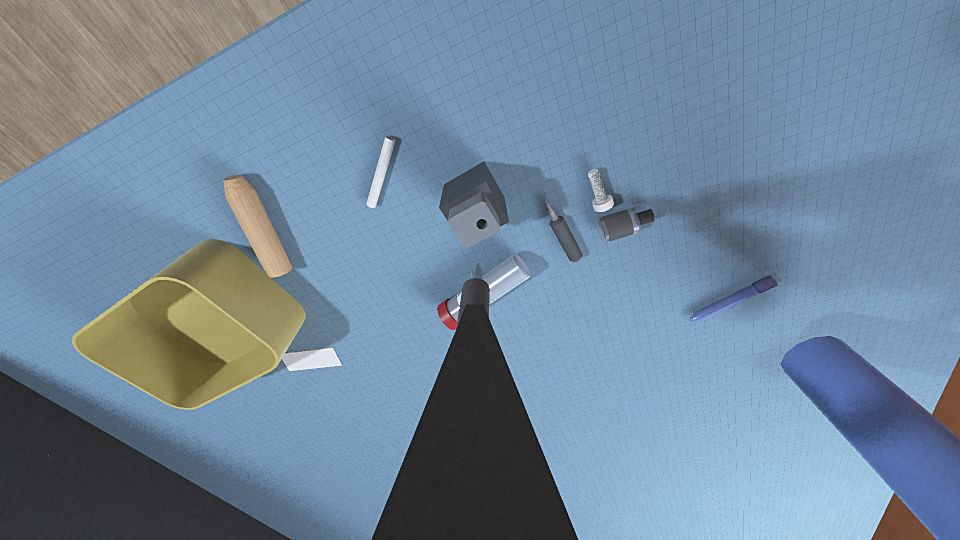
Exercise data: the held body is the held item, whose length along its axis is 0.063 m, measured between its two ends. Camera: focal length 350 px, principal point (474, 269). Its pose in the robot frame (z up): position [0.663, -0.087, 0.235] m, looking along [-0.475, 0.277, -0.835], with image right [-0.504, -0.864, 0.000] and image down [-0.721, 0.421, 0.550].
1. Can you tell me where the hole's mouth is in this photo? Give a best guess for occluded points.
(481, 224)
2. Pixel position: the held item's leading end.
(478, 263)
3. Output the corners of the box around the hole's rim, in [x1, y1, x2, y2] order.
[476, 219, 487, 229]
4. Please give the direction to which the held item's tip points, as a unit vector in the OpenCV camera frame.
[0.06, -0.56, 0.83]
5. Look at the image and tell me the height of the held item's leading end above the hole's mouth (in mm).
58
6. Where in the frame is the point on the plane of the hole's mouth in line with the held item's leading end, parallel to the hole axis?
(477, 214)
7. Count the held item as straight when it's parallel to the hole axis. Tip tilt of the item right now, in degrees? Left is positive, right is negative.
-3°
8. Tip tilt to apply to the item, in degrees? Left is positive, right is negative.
+3°
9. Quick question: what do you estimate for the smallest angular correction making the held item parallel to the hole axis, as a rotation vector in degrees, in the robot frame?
[3, -1, 0]
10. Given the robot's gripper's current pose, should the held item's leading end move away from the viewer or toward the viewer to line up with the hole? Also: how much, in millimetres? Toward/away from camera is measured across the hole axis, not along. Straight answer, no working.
7 mm away
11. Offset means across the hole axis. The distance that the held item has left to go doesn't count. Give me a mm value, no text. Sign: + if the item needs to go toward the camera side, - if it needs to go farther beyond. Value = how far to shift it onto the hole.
-7
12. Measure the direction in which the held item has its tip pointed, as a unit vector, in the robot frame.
[-0.02, -0.06, -1.00]
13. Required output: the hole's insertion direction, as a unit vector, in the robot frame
[0.00, 0.00, -1.00]
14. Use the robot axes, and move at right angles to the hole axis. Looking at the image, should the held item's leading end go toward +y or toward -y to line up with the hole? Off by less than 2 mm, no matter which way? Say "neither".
neither
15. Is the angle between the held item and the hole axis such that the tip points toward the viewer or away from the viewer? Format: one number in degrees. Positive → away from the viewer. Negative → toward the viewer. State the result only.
0
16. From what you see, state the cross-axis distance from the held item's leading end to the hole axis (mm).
7
